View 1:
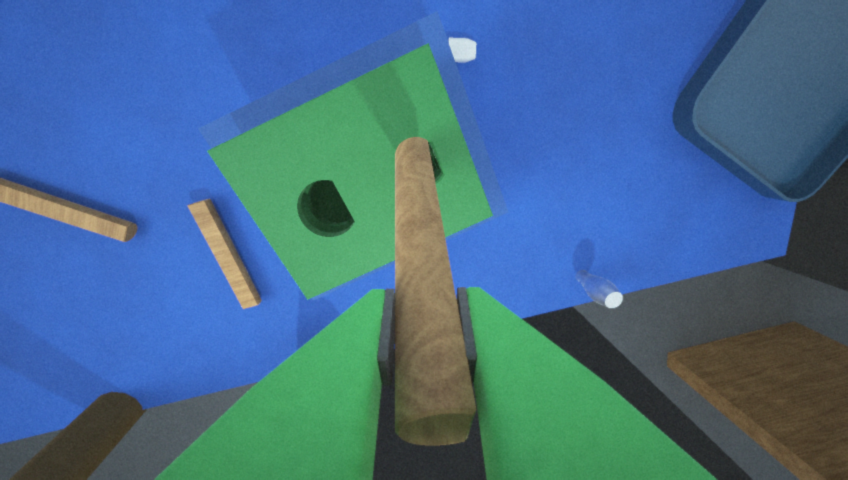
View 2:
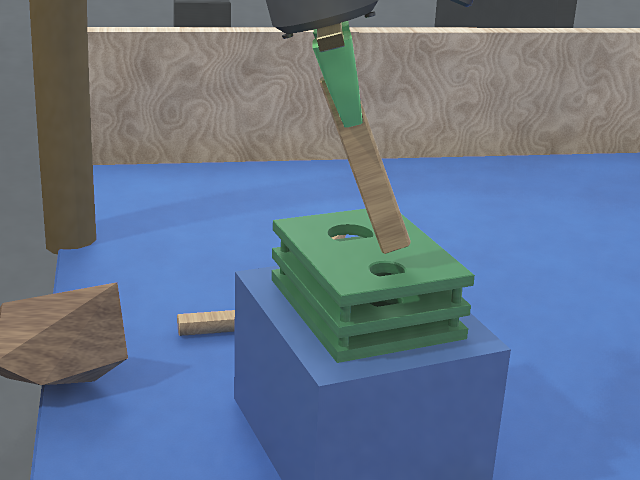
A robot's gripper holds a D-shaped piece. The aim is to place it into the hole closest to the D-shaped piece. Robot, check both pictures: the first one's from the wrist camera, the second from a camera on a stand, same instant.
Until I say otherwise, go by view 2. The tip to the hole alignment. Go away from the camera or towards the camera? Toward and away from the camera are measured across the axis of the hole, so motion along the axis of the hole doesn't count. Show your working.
Tip at [396, 247], hole at [387, 269]
Gap along the axis ≈ 10.0 mm
Pushed straight in, it lands at [394, 265]
Its miss has a component of 4.3 px away from the camera
Scale that way ≈ 0.89 px/mm
Offset = 4.3 / 0.89 = 4.8 mm
Final answer: towards
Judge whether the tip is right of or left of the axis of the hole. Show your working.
Tip at [396, 247], hole at [387, 269]
Gap along the axis ≈ 10.0 mm
Pushed straight in, it lands at [394, 265]
Its miss has a component of 7.0 px right
Scale that way ≈ 2.04 px/mm
Offset = 7.0 / 2.04 = 3.4 mm
Final answer: right
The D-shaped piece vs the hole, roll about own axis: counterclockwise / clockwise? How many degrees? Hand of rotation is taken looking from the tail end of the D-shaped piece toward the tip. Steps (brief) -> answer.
Across its tip, its midline runs from [382, 251] to [409, 242]
Matched to the hole, that would run from [384, 253] to [408, 240]
So it's rolled about 23° clockwise
Final answer: clockwise, 23°
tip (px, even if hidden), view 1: [415, 156]
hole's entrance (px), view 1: [425, 163]
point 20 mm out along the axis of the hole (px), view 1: [431, 169]
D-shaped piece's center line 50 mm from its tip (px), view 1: [425, 248]
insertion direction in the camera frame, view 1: [-0.10, -0.33, 0.94]
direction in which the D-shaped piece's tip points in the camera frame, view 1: [-0.07, -0.66, 0.75]
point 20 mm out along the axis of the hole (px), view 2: [390, 231]
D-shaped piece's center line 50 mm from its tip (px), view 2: [363, 155]
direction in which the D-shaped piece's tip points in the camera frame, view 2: [0.34, 0.87, 0.36]
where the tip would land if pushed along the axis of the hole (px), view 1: [413, 154]
